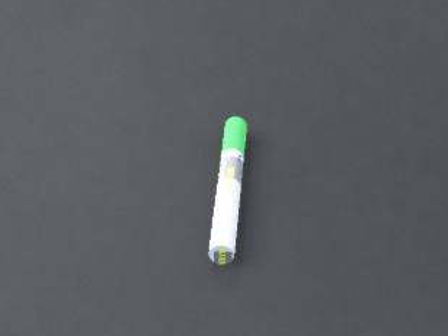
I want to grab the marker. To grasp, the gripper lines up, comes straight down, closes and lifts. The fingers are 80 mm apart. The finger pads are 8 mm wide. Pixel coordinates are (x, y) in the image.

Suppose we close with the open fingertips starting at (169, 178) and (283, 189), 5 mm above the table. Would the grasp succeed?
Yes
